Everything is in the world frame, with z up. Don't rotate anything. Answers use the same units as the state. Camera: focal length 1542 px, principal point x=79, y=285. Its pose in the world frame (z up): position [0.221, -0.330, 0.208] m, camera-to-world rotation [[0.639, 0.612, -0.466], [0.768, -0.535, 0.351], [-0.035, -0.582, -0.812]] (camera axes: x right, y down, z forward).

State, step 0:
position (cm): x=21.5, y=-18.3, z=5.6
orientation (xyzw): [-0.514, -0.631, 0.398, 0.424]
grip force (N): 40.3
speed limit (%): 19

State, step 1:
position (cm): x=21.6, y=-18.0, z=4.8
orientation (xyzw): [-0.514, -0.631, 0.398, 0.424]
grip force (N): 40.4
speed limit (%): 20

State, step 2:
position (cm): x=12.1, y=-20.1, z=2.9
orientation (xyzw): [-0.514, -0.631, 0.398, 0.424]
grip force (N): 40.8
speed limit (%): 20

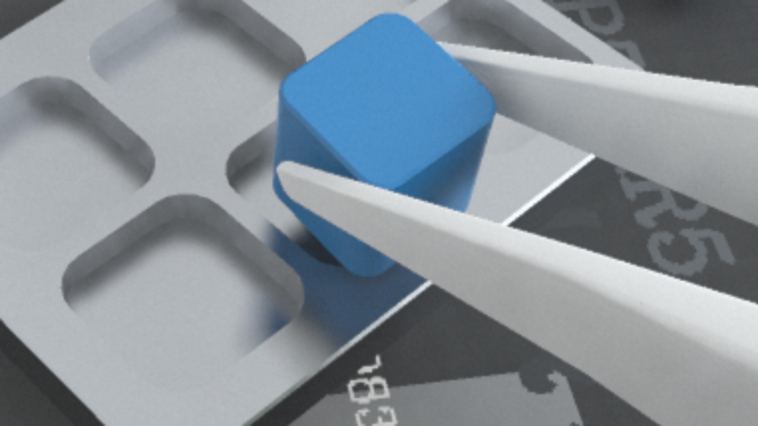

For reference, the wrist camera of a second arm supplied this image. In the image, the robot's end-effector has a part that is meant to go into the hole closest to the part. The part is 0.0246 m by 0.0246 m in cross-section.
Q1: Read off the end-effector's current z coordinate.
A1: 2.9 cm

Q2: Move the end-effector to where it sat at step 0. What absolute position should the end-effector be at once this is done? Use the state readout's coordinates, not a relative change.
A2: x=21.5, y=-18.3, z=5.6

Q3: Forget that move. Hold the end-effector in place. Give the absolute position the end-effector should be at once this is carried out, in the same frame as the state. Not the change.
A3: x=12.1, y=-20.1, z=2.9

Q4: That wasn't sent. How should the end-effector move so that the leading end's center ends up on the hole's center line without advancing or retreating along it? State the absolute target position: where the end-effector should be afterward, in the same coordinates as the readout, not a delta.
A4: x=11.4, y=-20.0, z=2.9

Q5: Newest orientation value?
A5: [-0.514, -0.631, 0.398, 0.424]
